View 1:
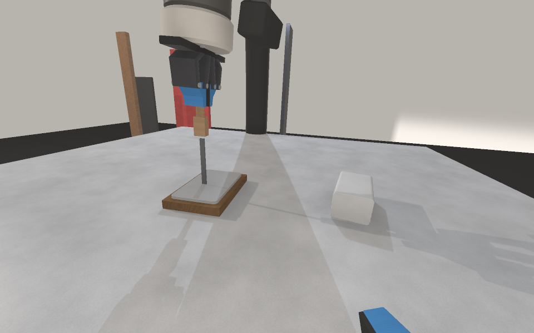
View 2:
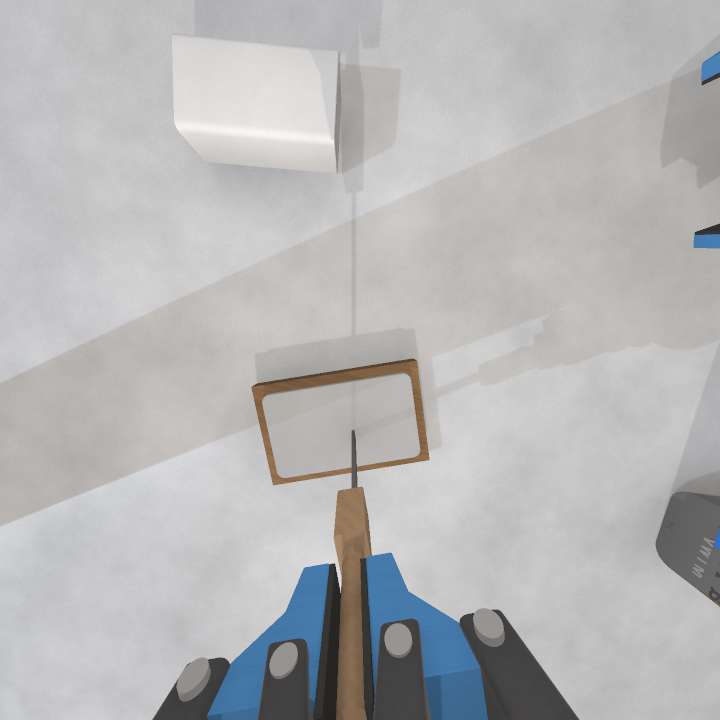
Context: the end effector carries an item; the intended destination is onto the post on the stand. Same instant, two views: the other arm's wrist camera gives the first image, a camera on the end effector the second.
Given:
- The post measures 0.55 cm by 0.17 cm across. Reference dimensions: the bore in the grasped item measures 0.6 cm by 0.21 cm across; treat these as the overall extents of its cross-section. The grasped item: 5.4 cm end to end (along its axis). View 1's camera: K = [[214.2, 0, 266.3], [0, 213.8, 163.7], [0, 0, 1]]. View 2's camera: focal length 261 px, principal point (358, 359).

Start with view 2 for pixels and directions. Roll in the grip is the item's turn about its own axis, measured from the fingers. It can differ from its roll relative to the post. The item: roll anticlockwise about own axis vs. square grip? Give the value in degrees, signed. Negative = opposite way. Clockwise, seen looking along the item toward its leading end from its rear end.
0

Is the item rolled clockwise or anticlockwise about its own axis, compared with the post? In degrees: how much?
Anticlockwise, 1°

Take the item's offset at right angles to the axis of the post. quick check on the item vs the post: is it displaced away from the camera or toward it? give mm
away from the camera, 1 mm
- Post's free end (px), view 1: (202, 138)
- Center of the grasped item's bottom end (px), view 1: (201, 135)
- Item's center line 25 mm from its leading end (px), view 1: (200, 112)
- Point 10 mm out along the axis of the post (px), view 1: (201, 129)
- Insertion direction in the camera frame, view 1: [-0.04, 0.95, 0.31]
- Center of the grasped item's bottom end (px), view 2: (353, 504)
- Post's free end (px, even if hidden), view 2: (354, 495)
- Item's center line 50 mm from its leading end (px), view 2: (354, 693)
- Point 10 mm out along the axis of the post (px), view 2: (355, 515)
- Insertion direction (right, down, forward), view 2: [-0.03, -0.14, 0.99]
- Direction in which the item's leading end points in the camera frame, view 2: [-0.03, -0.13, 0.99]
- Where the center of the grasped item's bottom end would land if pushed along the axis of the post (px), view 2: (353, 498)
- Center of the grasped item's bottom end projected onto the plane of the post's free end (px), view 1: (201, 138)
